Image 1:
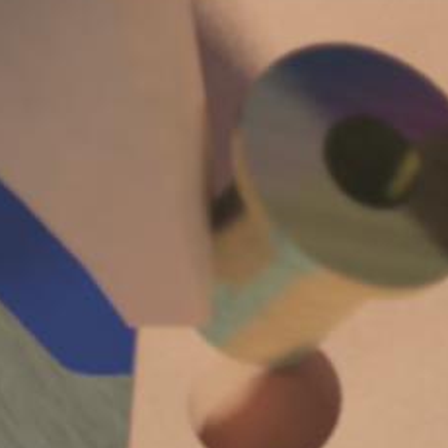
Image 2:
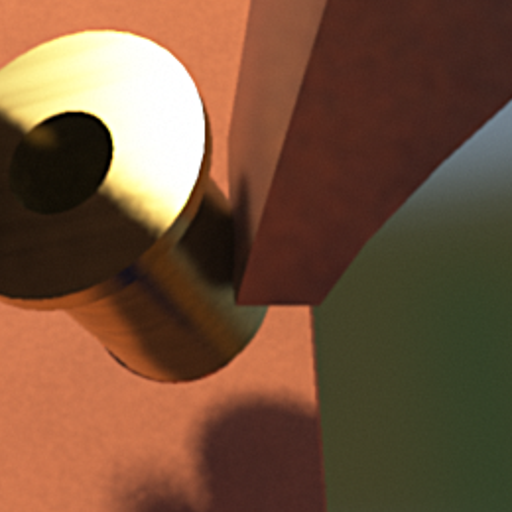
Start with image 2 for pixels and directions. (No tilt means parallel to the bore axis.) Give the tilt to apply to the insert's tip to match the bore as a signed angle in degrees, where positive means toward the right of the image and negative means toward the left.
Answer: -24°
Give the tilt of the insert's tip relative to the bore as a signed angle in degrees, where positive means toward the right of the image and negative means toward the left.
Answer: +24°
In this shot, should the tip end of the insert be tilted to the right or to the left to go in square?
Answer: It should be tilted to the left.
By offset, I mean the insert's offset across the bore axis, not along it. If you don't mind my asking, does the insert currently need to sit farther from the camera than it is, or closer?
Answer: farther
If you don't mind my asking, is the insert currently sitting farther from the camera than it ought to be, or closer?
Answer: closer
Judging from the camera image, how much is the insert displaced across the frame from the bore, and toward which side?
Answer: 0.9 mm toward the right
